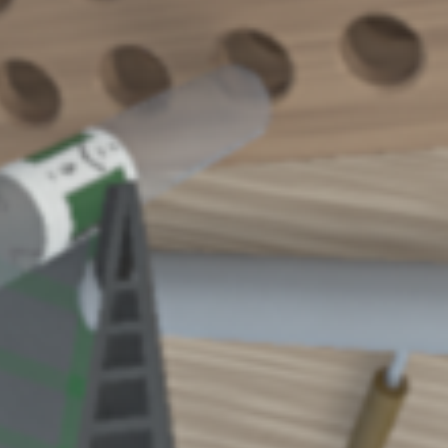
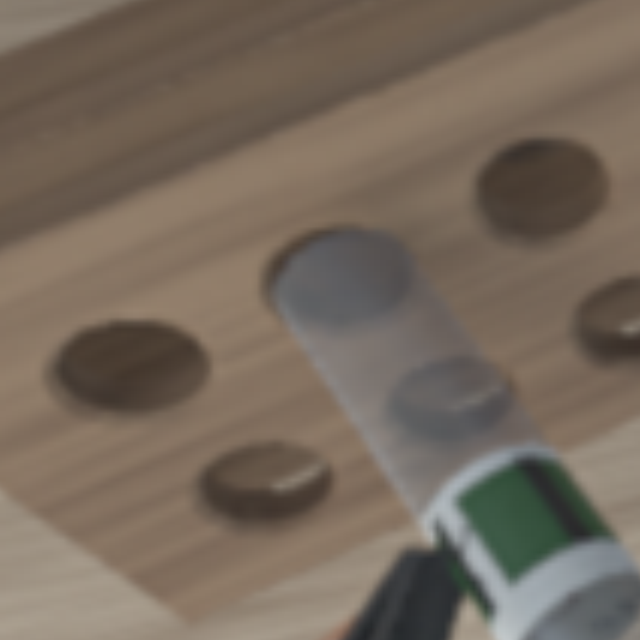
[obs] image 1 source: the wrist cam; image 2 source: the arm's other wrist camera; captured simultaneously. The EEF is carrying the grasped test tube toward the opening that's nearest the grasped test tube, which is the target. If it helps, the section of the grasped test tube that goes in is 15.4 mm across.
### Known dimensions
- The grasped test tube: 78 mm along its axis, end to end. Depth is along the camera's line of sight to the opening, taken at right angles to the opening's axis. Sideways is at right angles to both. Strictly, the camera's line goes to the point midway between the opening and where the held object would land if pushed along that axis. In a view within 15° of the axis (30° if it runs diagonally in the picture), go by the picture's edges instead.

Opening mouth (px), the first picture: [251, 68]
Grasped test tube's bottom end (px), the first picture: [241, 100]
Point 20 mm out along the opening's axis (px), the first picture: [217, 122]
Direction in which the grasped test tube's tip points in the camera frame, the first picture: [0.51, -0.27, 0.82]
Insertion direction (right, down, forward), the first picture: [0.21, -0.47, 0.86]
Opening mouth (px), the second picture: [343, 283]
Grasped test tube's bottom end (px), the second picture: [339, 273]
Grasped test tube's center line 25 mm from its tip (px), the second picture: [438, 414]
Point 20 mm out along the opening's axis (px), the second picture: [354, 396]
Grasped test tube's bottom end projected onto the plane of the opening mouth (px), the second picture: [337, 251]
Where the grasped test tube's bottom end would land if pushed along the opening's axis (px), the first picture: [248, 89]
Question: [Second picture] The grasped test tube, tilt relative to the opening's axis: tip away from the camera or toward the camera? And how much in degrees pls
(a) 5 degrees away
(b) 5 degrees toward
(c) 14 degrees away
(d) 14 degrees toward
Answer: b
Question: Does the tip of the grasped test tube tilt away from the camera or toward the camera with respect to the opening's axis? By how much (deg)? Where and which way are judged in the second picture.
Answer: Toward, 5 degrees
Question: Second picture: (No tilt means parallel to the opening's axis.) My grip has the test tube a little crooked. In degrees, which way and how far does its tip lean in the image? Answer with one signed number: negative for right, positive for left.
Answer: 20°
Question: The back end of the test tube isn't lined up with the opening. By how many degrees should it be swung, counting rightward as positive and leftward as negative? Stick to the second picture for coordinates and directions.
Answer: -20°
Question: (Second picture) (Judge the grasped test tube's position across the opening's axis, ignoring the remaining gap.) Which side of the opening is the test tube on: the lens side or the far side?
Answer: the lens side
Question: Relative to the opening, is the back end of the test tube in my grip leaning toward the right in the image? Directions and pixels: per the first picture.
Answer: No
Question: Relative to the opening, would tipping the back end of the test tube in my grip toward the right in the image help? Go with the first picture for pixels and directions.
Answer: Yes
